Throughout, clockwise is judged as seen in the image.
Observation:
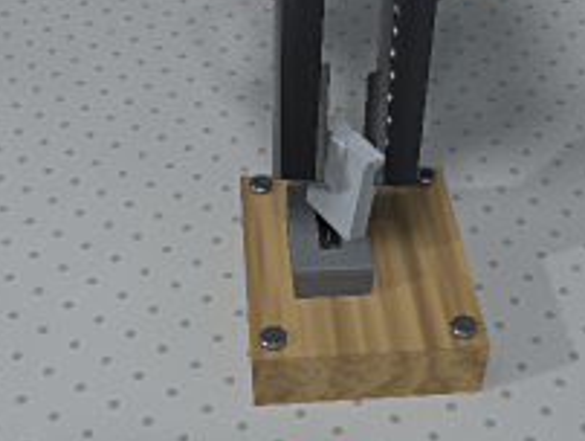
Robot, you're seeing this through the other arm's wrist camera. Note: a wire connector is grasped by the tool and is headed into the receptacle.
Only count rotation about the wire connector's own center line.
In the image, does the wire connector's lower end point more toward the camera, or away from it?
Away
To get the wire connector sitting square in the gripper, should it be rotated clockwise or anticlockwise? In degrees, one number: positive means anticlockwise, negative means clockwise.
-31
